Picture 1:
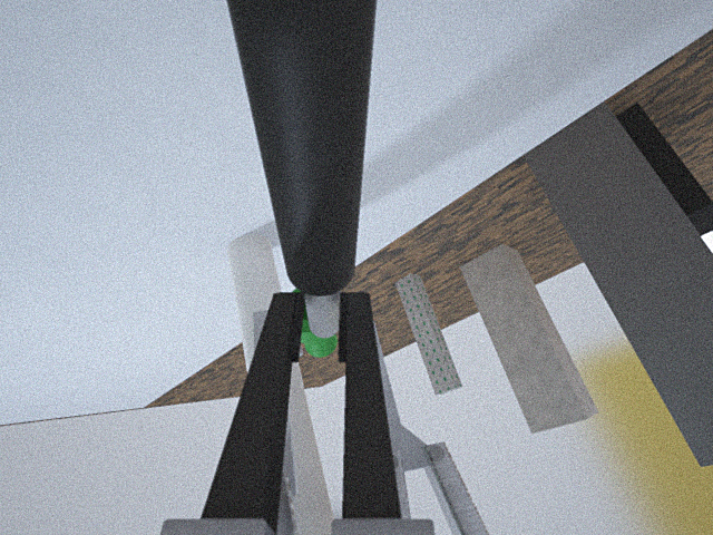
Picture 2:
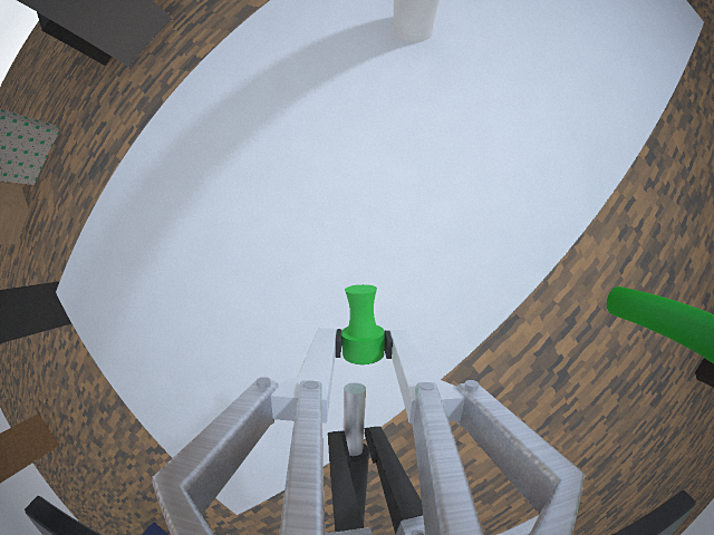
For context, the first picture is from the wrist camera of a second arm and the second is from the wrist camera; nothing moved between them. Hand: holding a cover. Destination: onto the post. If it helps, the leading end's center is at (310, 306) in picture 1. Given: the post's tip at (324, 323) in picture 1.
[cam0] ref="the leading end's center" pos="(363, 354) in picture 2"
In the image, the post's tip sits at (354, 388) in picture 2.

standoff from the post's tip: 12.2 mm
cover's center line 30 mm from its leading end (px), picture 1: (319, 338)
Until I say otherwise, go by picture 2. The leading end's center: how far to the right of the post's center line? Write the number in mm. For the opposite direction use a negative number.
3.5
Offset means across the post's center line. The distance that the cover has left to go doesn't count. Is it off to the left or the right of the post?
right
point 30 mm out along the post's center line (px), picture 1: (326, 350)
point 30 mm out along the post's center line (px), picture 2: (356, 328)
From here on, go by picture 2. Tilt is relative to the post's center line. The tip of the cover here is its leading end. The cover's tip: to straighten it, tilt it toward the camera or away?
Toward, by 5°.
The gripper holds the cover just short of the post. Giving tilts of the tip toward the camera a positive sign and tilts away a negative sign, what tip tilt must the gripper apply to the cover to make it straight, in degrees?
+5°
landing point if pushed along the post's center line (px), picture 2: (362, 376)
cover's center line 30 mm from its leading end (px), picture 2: (361, 297)
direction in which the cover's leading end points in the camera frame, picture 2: [0.05, 0.97, 0.22]
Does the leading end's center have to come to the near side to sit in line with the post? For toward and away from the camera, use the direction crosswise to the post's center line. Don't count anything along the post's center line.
yes
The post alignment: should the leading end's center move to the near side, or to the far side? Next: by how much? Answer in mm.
near side, 12.4 mm
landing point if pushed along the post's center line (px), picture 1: (308, 292)
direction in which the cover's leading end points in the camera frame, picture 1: [-0.05, -0.54, -0.84]
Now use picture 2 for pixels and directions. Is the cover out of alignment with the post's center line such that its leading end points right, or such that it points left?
right
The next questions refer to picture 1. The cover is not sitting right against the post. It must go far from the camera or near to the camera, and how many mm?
Near to the camera, by 12.1 mm.
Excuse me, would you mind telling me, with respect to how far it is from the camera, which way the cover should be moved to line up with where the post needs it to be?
Nearer the camera
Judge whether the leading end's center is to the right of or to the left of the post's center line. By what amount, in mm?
left, 4.5 mm
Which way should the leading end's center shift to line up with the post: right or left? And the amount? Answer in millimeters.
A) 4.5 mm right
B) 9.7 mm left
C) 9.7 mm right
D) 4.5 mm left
A
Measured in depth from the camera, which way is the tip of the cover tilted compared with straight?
Away from the camera
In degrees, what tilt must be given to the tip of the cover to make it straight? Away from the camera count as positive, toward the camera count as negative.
-4°
